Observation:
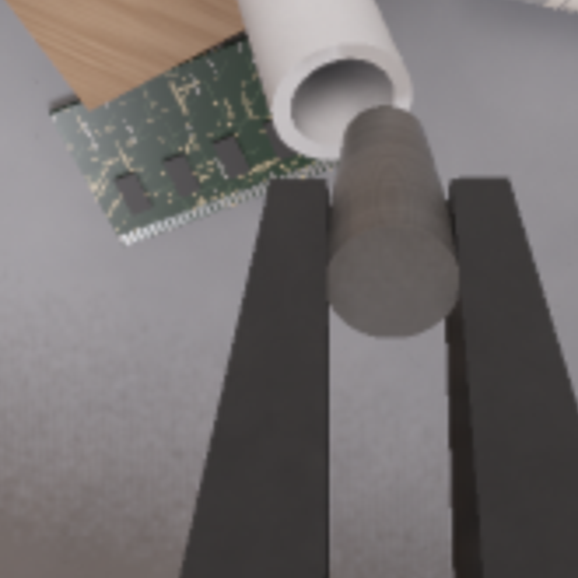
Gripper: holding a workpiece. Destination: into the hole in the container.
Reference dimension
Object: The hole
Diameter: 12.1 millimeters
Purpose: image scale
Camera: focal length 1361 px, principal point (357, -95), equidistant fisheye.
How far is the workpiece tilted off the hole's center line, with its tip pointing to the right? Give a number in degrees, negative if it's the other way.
9
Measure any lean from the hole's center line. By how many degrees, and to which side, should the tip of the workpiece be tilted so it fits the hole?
9° to the left
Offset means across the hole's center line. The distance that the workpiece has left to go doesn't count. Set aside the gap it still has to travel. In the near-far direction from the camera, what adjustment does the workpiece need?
Move it nearer the camera.
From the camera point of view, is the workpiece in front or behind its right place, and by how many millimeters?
Behind, 3.7 mm
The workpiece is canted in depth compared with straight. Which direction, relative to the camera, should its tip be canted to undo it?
Toward the camera
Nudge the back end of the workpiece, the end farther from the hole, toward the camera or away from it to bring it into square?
Away from it
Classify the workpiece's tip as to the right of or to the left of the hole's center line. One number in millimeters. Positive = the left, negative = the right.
-2.7
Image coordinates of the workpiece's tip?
(384, 143)
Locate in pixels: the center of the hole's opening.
(342, 103)
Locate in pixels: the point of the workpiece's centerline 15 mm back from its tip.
(388, 210)
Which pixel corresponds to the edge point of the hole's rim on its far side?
(358, 141)
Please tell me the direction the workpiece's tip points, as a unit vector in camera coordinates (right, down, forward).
[-0.01, -0.29, 0.96]
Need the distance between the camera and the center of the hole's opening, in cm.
15.3 cm
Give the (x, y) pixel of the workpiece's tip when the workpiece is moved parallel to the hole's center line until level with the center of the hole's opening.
(374, 118)
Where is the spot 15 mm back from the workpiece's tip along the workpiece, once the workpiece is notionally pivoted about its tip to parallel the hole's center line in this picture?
(419, 230)
